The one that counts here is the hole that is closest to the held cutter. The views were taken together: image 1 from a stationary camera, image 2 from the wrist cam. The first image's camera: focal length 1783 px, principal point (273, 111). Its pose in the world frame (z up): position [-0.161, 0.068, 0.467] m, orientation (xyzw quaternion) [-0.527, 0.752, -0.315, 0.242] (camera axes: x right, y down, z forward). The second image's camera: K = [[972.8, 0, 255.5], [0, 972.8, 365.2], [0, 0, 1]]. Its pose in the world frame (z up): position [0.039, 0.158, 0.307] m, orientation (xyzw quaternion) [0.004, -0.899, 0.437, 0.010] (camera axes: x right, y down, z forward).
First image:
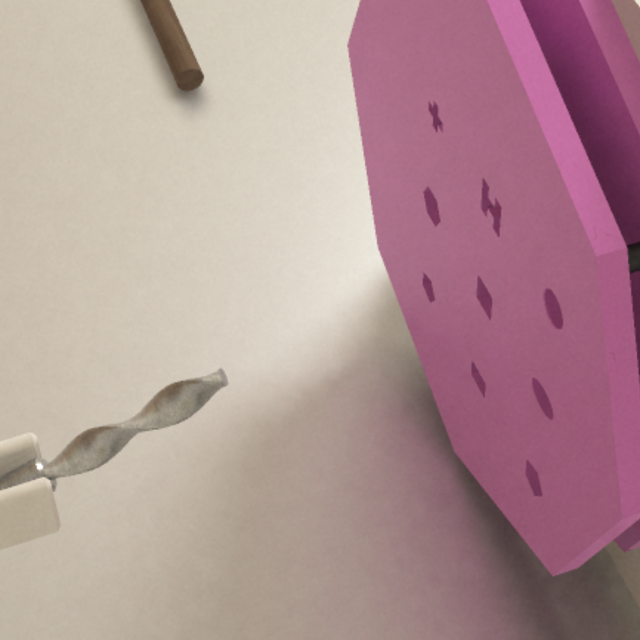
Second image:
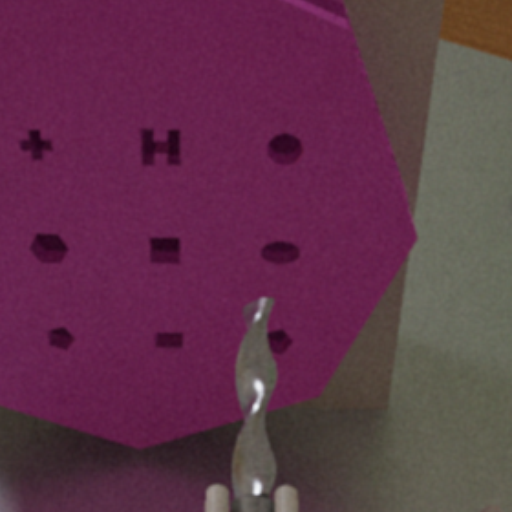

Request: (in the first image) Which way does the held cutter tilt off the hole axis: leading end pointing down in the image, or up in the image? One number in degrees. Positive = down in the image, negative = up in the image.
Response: -11.8

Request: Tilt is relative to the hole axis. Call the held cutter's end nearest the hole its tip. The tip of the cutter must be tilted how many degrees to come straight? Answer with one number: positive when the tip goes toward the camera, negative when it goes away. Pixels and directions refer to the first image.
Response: -17.6°

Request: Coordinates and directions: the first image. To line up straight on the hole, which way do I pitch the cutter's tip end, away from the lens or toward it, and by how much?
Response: Away from the lens, 17.6°

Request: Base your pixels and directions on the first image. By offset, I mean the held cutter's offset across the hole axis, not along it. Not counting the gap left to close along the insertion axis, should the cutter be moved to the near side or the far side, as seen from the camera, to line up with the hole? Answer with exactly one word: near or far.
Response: near

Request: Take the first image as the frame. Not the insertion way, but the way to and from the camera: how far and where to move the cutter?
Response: 3.3 mm closer to the camera

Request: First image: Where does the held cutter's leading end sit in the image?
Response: (223, 376)

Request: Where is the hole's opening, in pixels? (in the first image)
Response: (552, 309)

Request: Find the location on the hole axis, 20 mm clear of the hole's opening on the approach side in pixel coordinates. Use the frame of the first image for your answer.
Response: (454, 338)

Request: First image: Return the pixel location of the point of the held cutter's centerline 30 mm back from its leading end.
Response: (80, 455)

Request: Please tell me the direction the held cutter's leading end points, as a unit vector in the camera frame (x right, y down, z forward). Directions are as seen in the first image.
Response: [0.87, -0.48, -0.05]

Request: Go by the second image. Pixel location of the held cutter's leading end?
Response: (258, 305)

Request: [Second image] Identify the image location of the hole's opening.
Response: (284, 150)

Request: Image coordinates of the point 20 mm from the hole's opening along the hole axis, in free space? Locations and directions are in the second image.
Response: (287, 192)

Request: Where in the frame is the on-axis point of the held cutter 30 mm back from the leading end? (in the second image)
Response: (254, 461)

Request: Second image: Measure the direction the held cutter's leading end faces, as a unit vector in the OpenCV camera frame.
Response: [0.02, -0.86, 0.51]

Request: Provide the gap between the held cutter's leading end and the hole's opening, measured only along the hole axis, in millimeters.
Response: 62.9 mm

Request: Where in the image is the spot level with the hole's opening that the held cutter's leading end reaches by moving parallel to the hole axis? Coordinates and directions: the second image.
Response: (257, 147)

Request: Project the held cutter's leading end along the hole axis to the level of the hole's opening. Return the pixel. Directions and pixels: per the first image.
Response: (538, 284)
